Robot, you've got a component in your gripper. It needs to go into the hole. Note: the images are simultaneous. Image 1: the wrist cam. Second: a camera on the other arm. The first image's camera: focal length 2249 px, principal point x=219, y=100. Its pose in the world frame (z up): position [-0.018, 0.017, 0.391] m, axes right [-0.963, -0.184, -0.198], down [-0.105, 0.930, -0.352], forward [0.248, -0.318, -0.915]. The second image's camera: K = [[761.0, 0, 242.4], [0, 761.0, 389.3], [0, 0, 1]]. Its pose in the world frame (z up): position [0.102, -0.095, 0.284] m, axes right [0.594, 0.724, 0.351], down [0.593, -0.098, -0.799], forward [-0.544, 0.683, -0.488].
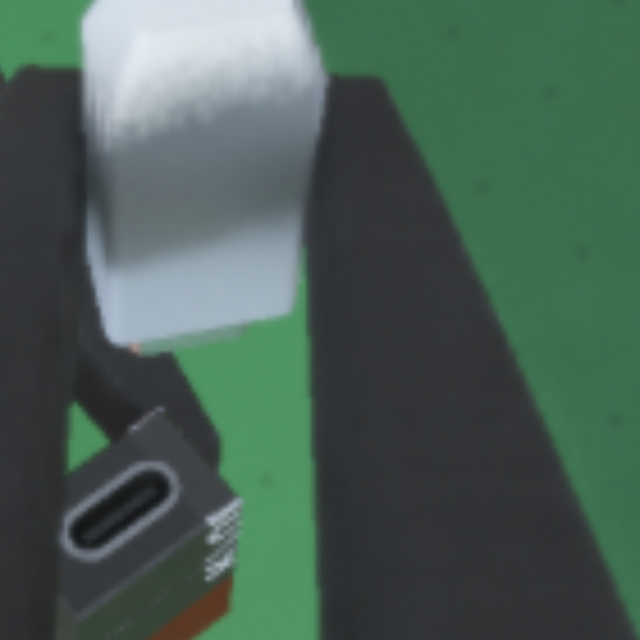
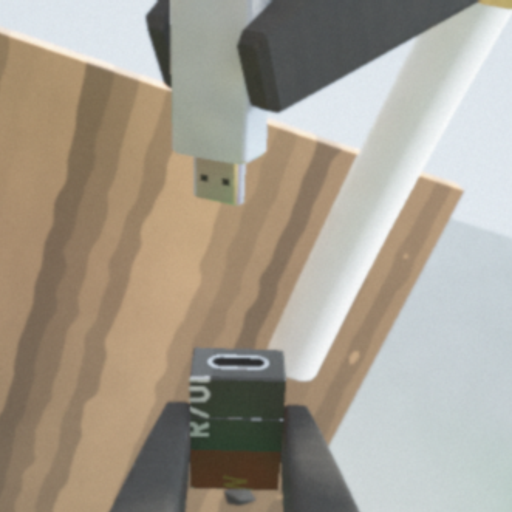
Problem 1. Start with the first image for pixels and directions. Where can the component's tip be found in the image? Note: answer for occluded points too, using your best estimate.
x=187, y=331
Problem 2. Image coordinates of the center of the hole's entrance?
x=120, y=510
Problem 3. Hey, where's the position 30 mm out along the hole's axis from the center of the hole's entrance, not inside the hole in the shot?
x=121, y=323
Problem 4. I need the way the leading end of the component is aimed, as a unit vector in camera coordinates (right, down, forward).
[-0.04, 0.56, 0.83]
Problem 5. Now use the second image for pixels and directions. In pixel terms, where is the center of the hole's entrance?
x=238, y=362
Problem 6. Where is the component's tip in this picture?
x=218, y=199
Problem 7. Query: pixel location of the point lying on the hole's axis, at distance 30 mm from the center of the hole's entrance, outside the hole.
x=244, y=188
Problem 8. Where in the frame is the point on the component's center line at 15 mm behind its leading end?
x=220, y=96
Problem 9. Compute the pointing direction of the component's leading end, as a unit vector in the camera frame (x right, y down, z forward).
[-0.03, 0.84, 0.54]
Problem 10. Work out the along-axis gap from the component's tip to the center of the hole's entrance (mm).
27
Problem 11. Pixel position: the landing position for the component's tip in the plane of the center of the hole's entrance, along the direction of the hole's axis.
x=215, y=355
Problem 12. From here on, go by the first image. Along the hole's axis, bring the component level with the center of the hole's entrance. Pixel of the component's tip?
x=177, y=500
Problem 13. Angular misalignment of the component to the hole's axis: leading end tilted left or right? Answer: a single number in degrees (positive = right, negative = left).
0
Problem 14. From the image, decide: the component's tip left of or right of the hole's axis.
Right
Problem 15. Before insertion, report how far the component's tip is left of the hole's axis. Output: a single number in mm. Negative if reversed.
-4
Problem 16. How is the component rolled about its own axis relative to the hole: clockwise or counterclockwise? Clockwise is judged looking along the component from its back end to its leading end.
Clockwise
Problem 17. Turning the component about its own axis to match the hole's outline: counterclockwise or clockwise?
Counterclockwise
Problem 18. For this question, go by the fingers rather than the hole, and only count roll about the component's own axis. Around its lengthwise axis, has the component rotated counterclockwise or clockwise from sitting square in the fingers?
Counterclockwise
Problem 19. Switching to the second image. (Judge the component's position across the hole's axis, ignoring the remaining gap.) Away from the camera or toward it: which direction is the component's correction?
Toward the camera.
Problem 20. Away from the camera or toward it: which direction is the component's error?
Away from the camera.
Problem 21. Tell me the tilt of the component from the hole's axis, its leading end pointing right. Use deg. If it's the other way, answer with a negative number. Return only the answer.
0
